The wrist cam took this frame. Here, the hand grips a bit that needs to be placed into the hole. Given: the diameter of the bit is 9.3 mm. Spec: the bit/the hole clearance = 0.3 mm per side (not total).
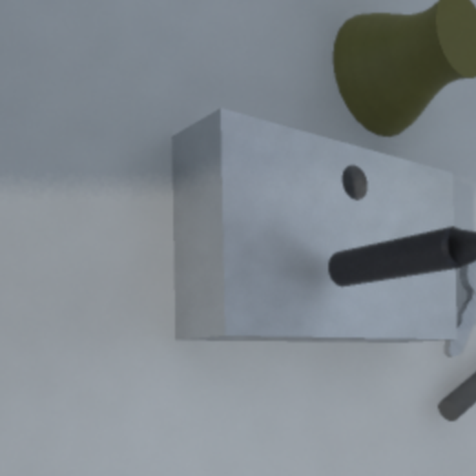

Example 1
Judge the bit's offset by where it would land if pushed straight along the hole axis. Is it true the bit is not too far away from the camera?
Yes
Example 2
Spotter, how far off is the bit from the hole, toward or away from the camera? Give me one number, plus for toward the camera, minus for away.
+19 mm
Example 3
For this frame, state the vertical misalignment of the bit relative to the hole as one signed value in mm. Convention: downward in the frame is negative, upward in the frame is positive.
-21 mm
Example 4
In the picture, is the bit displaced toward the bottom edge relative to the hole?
Yes
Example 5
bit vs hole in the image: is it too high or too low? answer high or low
low
